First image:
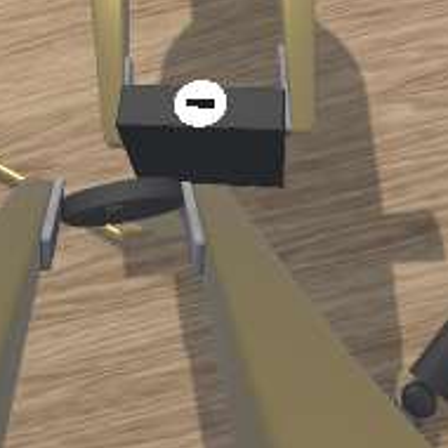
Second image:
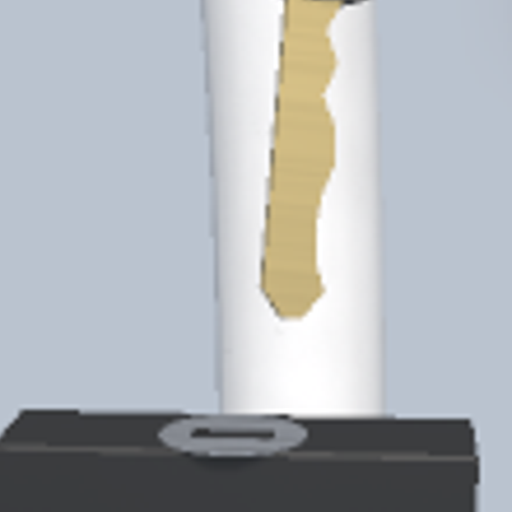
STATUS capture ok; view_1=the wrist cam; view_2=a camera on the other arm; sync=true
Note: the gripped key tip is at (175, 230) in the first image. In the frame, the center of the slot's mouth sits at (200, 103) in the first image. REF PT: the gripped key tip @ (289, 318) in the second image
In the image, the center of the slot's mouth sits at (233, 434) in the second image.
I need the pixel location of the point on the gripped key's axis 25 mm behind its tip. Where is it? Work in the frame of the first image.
(148, 217)
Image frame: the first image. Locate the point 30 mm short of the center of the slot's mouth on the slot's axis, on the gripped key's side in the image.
(187, 35)
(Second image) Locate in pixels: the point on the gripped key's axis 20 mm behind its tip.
(306, 129)
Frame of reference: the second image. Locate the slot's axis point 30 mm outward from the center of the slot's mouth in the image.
(231, 77)
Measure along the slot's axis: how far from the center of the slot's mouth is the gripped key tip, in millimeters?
2.9 mm
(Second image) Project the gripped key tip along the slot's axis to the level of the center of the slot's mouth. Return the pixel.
(289, 345)
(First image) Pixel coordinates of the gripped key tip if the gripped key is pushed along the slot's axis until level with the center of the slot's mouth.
(176, 235)
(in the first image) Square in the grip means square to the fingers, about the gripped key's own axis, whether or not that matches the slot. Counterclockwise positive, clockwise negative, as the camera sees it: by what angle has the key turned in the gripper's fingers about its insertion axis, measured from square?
11°
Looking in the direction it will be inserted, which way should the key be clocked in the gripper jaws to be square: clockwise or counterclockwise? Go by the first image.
Clockwise
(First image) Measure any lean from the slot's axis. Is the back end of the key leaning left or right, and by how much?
Left, 8°
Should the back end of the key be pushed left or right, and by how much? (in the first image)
Right, 8°
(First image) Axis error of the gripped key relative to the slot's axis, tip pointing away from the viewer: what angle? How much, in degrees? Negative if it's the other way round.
12
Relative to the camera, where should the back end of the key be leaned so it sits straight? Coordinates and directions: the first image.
Away from the camera
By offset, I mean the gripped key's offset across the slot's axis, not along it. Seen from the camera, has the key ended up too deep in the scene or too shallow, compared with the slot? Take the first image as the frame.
Too shallow
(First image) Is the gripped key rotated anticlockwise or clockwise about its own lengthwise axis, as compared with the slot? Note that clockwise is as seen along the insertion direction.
anticlockwise
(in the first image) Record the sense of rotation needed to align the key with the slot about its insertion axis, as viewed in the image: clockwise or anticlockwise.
clockwise
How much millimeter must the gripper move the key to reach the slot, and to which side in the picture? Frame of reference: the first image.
13.1 mm to the right
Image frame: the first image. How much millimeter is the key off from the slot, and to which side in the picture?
13.1 mm to the left
